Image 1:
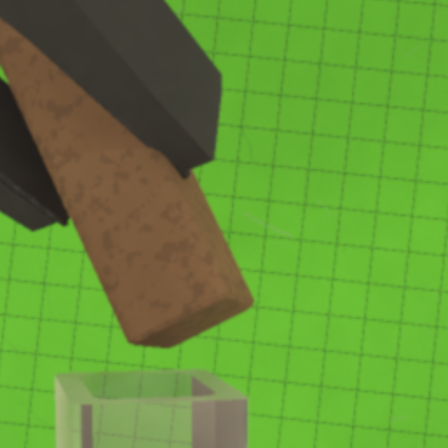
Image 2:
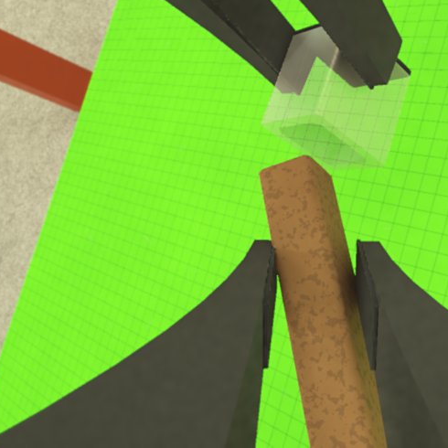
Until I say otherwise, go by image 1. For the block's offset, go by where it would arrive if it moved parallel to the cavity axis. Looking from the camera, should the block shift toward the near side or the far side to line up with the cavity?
Near side
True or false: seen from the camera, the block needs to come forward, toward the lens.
True
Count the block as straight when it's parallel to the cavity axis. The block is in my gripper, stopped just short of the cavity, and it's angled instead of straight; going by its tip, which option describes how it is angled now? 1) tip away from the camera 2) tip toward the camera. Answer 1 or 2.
2
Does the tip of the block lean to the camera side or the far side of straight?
It leans to the camera side, by 15°.
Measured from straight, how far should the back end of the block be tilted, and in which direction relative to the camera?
15°, toward the camera
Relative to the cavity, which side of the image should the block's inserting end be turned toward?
Left
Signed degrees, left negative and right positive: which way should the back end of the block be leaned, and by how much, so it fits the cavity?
+24°
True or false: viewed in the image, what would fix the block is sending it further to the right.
False
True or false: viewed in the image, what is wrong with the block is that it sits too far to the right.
True
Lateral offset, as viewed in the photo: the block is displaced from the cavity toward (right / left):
Right
